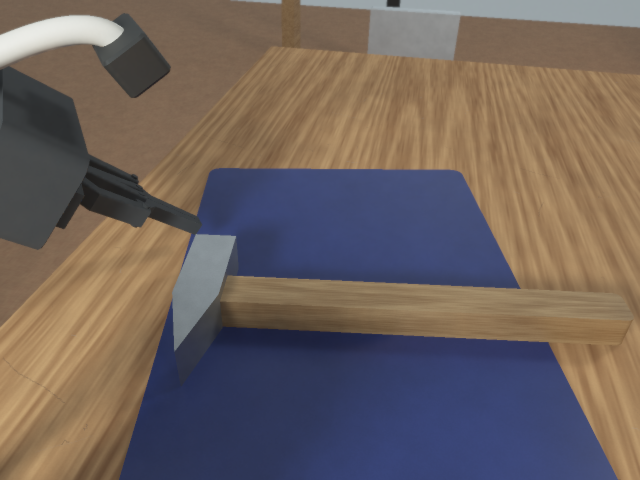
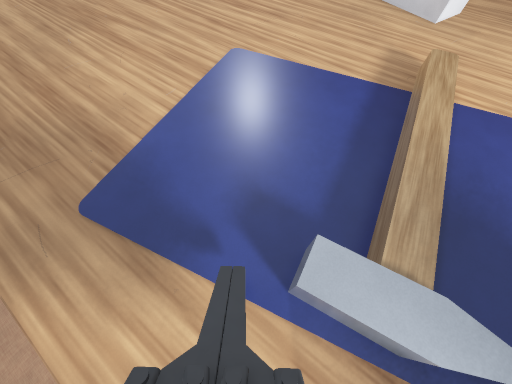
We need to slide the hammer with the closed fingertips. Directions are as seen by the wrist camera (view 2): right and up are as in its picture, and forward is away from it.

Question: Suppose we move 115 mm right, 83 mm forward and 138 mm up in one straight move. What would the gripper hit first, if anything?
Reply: Nothing

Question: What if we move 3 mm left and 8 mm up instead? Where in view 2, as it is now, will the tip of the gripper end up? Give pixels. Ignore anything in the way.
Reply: (226, 256)

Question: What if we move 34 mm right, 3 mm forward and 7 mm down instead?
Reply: (302, 285)
